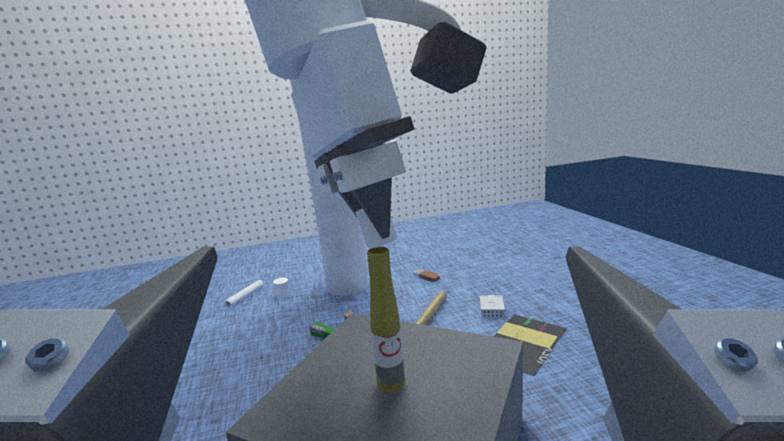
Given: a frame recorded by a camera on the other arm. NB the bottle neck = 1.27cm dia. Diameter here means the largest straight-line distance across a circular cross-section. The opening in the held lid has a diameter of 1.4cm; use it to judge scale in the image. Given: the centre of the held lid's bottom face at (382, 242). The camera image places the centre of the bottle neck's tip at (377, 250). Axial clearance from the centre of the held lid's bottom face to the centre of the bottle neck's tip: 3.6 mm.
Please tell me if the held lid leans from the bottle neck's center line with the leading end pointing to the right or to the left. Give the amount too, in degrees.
12° right
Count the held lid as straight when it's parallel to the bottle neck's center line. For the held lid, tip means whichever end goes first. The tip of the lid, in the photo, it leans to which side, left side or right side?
right
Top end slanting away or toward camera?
away
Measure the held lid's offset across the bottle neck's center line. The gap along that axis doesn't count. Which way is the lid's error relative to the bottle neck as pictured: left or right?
Right
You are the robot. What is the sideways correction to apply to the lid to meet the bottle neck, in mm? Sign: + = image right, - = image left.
-3.0 mm
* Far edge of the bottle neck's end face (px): (377, 246)
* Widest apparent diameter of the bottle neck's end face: 23 px
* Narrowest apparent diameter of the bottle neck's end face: 8 px
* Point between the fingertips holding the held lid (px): (379, 236)
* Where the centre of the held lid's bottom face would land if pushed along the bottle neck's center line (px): (383, 248)
